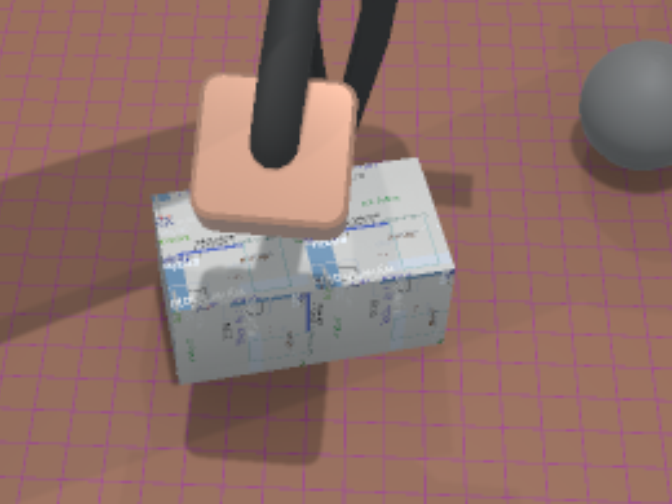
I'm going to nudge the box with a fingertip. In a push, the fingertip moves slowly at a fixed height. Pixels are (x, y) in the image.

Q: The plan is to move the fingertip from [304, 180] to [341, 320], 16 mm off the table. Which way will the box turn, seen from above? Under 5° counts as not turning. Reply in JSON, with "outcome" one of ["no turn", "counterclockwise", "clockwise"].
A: {"outcome": "clockwise"}
